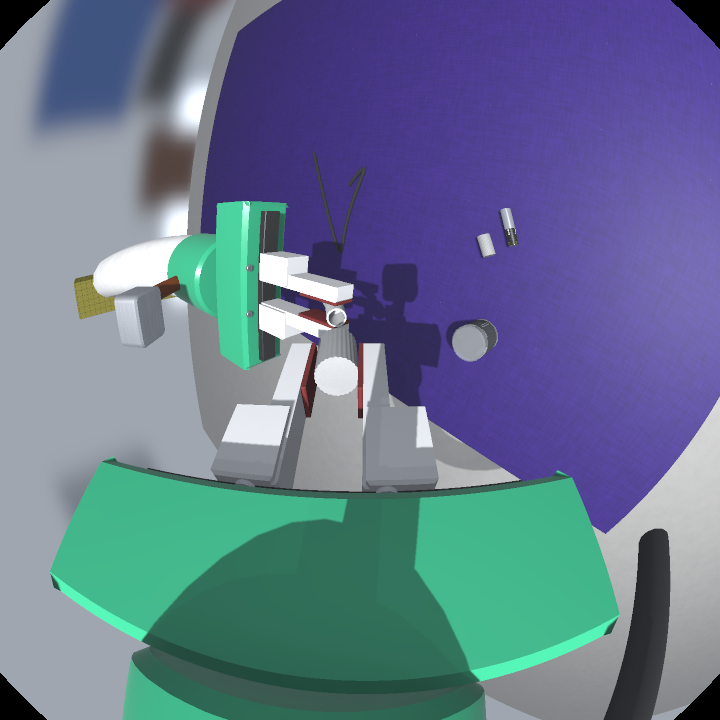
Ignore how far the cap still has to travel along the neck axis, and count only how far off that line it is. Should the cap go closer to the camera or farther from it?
Closer
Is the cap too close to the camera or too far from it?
Too far
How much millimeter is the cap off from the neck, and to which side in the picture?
2 mm to the left
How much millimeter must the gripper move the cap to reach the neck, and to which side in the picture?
2 mm to the right
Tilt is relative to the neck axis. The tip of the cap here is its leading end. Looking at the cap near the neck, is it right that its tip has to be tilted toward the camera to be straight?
Yes
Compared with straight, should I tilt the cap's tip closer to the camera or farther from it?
Closer to the camera.
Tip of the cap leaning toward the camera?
No
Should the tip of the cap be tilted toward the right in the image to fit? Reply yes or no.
no
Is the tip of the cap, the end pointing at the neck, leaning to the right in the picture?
Yes
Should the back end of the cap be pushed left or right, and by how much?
Right, 4°
